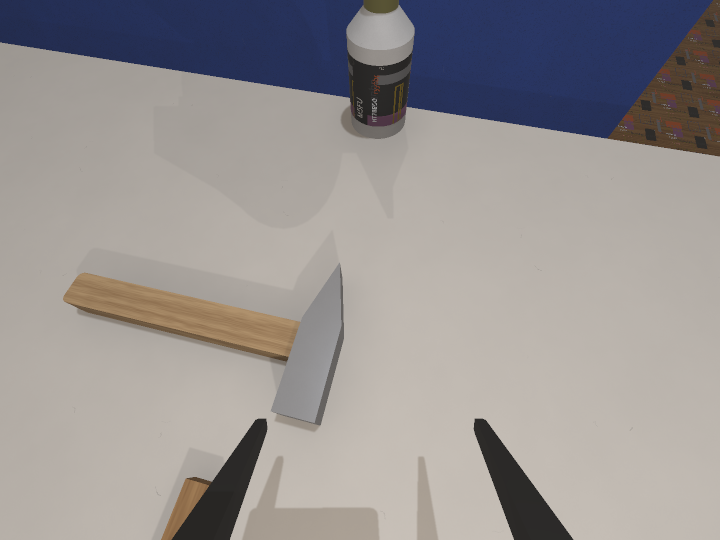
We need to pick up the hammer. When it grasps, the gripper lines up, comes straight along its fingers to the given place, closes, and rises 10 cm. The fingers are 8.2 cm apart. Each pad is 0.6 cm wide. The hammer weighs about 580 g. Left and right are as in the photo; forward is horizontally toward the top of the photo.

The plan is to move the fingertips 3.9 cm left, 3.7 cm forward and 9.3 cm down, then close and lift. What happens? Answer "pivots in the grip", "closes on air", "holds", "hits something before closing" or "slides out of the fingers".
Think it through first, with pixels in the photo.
Open fingertips: (254, 374) and (372, 374)
Their height above the table: 0.8 cm
Way in: clear.
The fingers overlap it by 3.1 cm from their tips.
Width at the pads: 3.3 cm
Once gripped, the pads press on it head-on.
Weight: about 580 g
Center of mass: (302, 348)
The pads can hold that.
Answer: holds

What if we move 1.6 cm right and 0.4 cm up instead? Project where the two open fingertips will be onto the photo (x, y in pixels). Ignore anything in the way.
(305, 422) and (519, 422)

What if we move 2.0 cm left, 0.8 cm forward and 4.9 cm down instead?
(256, 413) and (409, 413)

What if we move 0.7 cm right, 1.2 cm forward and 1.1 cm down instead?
(293, 394) and (479, 394)

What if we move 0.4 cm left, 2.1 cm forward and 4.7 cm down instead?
(286, 386) and (436, 386)

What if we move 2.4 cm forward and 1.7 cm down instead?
(282, 370) and (456, 370)

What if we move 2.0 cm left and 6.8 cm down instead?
(264, 431) and (407, 431)

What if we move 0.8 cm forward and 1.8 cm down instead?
(279, 407) and (460, 407)
